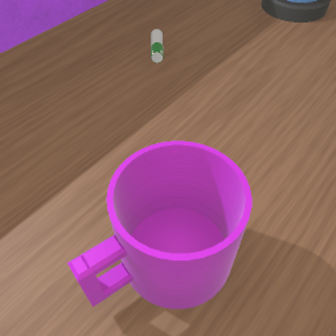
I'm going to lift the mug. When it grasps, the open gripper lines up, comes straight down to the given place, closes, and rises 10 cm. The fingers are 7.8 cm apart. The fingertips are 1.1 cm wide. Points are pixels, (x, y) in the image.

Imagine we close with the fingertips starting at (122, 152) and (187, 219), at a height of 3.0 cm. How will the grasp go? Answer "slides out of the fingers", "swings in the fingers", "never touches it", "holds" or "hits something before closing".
holds
